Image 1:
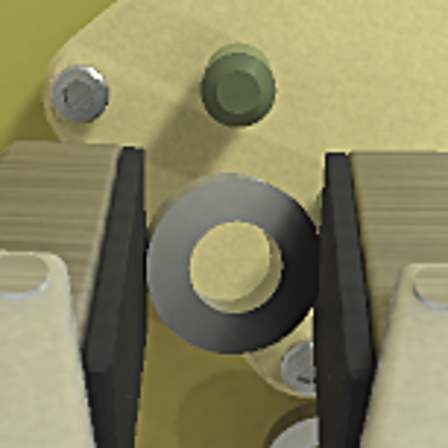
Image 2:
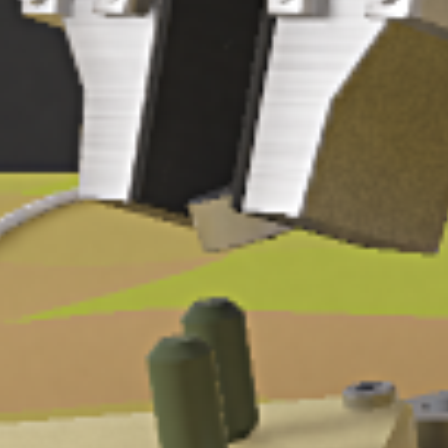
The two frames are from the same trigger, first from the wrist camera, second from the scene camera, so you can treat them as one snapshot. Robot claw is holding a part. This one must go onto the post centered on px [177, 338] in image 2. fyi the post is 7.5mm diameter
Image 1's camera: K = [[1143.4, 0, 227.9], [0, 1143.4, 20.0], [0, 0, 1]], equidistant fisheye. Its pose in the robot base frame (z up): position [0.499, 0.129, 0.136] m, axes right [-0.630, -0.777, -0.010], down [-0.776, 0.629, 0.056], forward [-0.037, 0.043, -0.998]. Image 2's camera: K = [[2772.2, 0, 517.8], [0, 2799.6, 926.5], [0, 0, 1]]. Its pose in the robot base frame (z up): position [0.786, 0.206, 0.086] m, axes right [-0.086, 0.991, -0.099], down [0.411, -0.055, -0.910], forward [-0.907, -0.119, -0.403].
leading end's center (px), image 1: (226, 257)
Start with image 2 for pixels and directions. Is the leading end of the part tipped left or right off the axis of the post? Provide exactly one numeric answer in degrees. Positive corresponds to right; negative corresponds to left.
+10
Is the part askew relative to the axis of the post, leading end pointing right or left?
right
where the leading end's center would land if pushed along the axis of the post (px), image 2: (281, 311)
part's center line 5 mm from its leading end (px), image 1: (235, 266)
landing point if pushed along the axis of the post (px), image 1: (227, 234)
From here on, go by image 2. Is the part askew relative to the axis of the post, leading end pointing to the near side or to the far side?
near side
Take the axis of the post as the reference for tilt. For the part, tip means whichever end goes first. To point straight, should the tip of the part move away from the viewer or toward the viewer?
away
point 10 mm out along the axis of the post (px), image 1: (238, 105)
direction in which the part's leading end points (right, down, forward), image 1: [-0.16, 0.04, 0.99]
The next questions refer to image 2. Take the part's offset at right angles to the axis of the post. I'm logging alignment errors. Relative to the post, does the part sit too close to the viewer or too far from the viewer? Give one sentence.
It sits too far from the viewer.
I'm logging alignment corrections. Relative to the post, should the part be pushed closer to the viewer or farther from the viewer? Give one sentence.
It should be pushed closer to the viewer.
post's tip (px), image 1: (238, 92)
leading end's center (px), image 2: (270, 231)
